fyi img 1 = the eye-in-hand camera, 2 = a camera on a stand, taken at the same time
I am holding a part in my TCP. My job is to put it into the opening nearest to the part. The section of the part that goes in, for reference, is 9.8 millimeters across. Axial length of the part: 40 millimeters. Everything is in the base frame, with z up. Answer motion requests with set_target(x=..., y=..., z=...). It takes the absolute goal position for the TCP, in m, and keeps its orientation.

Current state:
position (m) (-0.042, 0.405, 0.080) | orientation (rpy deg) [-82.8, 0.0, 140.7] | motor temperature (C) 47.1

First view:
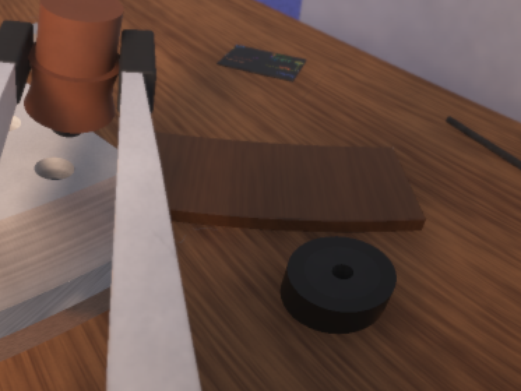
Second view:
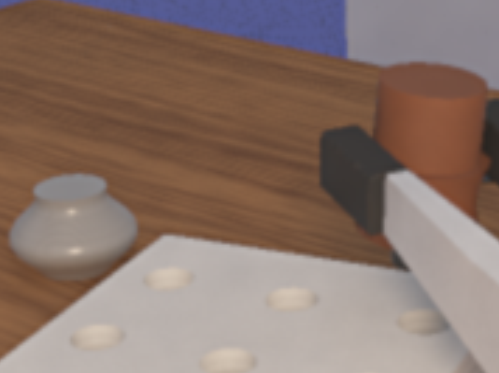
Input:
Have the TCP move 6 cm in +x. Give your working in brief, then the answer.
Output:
Now at (-0.042, 0.405, 0.080)
Move by (0.060, 0.000, 0.000)
x: -0.042 + 0.060 = 0.018
y: 0.405 + 0.000 = 0.405
z: 0.080 + 0.000 = 0.080
Answer: set_target(x=0.018, y=0.405, z=0.080)
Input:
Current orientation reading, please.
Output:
[-82.8, 0.0, 140.7]
